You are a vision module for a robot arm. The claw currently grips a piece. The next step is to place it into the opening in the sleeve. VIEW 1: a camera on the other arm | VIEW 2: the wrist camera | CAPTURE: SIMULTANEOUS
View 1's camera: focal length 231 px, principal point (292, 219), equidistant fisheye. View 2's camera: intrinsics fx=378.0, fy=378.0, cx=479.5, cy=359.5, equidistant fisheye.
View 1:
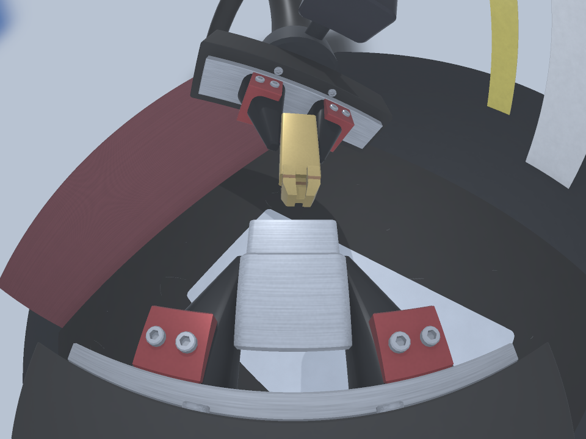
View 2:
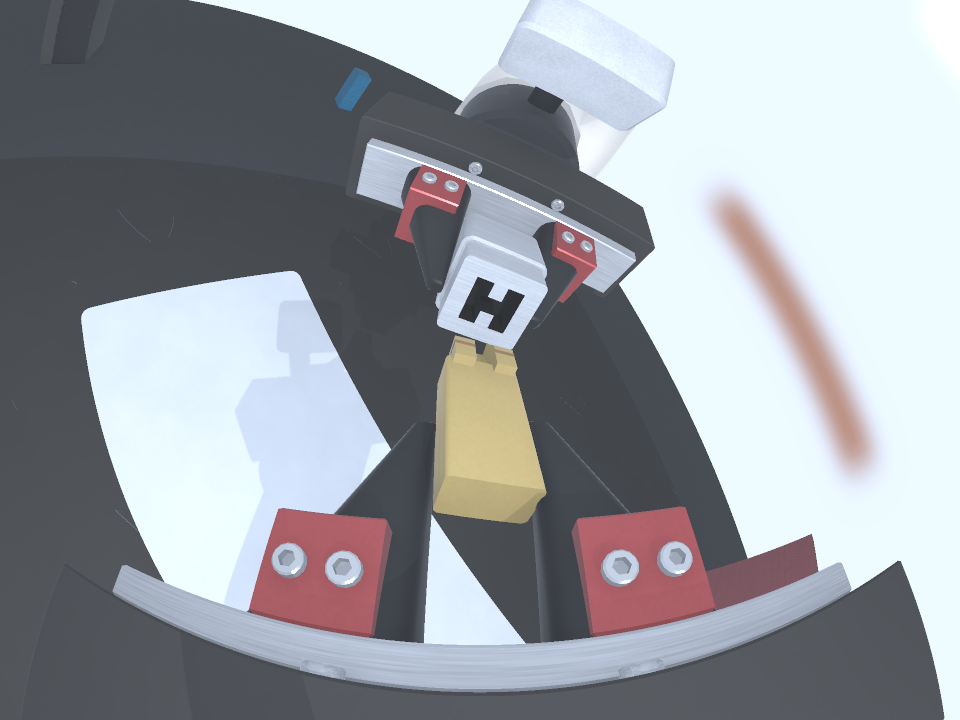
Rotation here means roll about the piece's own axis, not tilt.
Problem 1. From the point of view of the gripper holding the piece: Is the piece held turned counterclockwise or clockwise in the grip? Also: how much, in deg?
Clockwise, 18°
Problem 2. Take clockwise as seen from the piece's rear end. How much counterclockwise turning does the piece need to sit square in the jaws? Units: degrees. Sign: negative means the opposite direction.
+18
